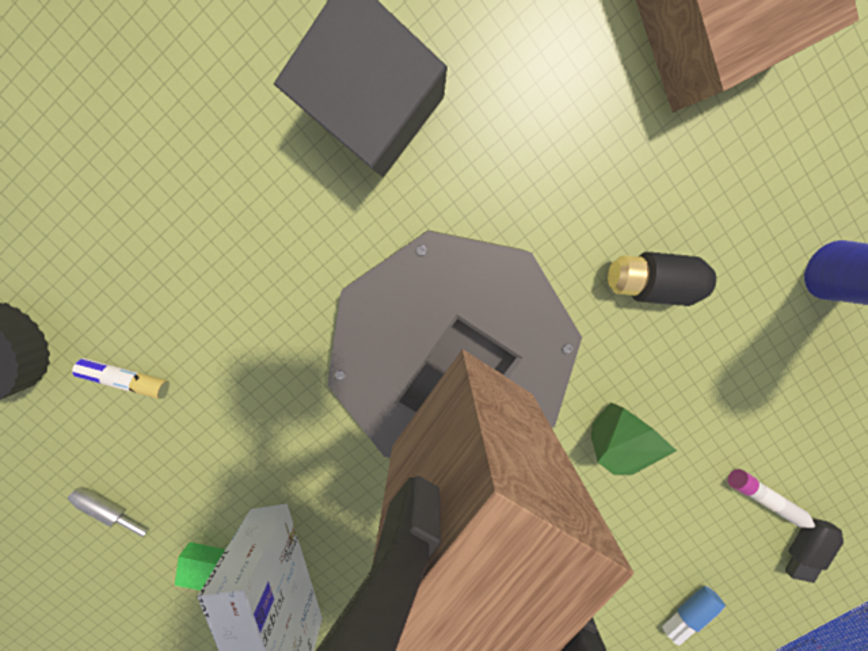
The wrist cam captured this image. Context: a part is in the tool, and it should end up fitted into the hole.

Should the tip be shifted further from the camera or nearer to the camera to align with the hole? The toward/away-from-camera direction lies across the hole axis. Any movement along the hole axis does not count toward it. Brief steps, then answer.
Tip at [461, 420], hole at [457, 381]
Gap along the axis ≈ 35.8 mm
Pushed straight in, it lands at [456, 385]
Its miss has a component of 4.2 px further from the camera
Scale that way ≈ 1.85 px/mm
Offset = 4.2 / 1.85 = 2.3 mm
Answer: nearer
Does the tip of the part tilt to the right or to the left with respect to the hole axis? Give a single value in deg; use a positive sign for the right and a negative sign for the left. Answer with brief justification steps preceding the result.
Tip at [461, 420]
50 mm back along its center line: [472, 499]
If it were straight, that would be at [473, 499]
The difference has a component of 0.1 px to the left
At about 3.32 px/mm, that's 0.1 / 3.32 = 0.0 mm
Its tail end leans asin(0.0 / 50) = 0° that way
Answer: 0
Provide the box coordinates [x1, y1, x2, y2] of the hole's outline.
[398, 319, 517, 438]
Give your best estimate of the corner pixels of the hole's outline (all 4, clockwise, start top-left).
[457, 319], [517, 358], [456, 438], [398, 403]
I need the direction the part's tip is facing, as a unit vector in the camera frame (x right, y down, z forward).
[-0.01, -0.26, 0.97]
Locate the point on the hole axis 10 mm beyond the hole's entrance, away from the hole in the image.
[458, 389]
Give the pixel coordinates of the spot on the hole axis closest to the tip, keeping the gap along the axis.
[462, 415]
